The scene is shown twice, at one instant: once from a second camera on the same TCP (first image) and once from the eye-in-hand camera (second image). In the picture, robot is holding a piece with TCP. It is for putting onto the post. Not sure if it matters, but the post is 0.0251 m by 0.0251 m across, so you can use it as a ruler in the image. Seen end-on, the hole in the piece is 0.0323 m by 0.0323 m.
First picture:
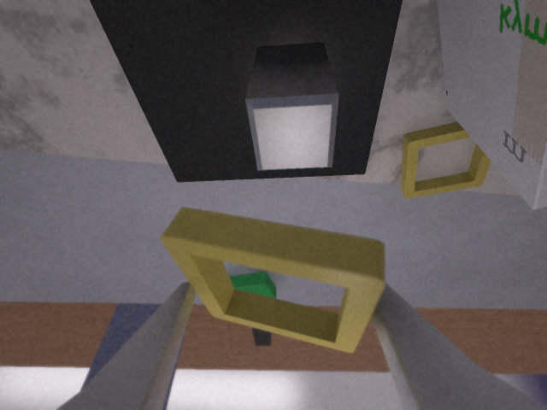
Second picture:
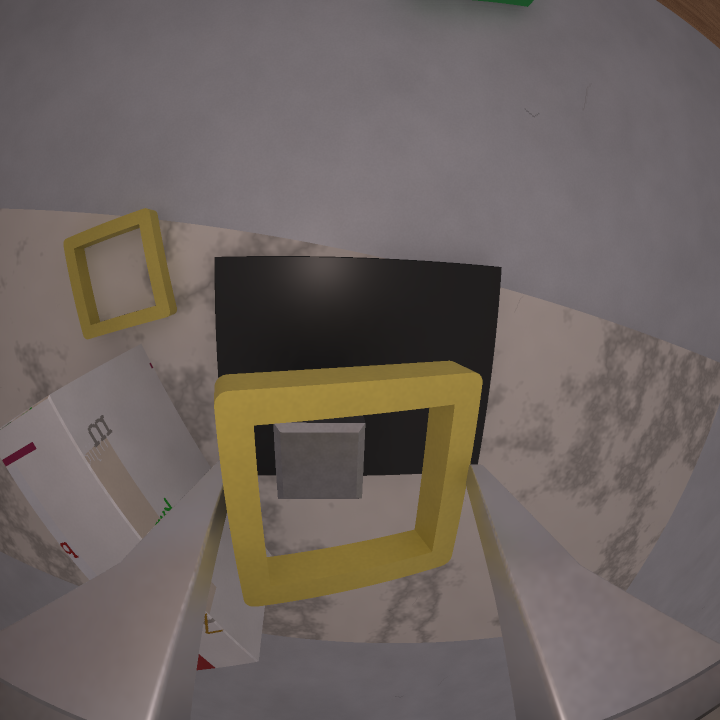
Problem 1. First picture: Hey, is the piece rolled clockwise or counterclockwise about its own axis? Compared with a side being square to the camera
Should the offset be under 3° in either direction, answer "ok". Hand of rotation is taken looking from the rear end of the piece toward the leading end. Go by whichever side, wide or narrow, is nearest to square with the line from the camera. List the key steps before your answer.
Across its leading end, its midline runs from (205, 258) to (367, 292)
Square to the camera, that would run from (202, 249) to (362, 300)
So it's rolled about 12° counterclockwise
Answer: Counterclockwise

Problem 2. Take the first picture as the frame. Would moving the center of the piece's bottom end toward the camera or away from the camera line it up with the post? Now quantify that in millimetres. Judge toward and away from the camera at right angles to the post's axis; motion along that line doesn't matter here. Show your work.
The first picture: leading end at (280, 274), post at (293, 140)
The second picture: leading end at (344, 479), post at (319, 466)
Let g be the gap along the axis, d the offset away from the first picture's camera, and s the offset to the right in the first picture
s ≈ -3.8 mm
In the first picture it looks 33.1 mm out along the axis: 0.55 g + 0.83 d + 0.04 s = 33.1
In the second picture it looks 2.4 mm out along the axis: 0.5 g - 0.87 d - 0.04 s = 2.4
Solving: g = 34.5 mm, d = 17.2 mm
Answer: Toward, 17.2 mm

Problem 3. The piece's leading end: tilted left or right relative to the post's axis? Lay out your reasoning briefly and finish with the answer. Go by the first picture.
Leading end at (280, 274)
10 mm back along its center line: (269, 312)
If it were straight, that would be at (279, 314)
The difference has a component of 10.8 px left
At about 4.34 px/mm, that's 10.8 / 4.34 = 2.5 mm
Its rear end leans asin(2.5 / 10) = 14° that way, so its leading end points right
Answer: Right

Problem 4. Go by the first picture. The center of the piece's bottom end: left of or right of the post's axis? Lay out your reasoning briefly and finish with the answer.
Leading end at (280, 274), post at (293, 140)
Gap along the axis ≈ 34.2 mm
Pushed straight on, it lands at (281, 183)
Its miss has a component of 11.8 px left
Scale that way ≈ 3.12 px/mm
Offset = 11.8 / 3.12 = 3.8 mm
Answer: Left

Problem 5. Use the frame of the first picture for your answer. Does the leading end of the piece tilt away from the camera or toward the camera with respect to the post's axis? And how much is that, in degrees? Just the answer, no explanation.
0°
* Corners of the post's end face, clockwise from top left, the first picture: (253, 109), (331, 104), (327, 166), (262, 169)
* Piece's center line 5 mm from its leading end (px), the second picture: (353, 494)
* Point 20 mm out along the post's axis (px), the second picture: (319, 508)
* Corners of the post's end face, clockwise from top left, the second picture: (280, 432), (358, 432), (356, 497), (283, 497)
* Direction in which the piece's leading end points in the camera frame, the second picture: [-0.34, -0.25, 0.91]
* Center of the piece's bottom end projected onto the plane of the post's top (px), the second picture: (336, 410)

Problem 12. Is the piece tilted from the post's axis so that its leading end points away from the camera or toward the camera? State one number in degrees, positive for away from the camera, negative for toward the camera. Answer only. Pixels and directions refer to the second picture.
-1
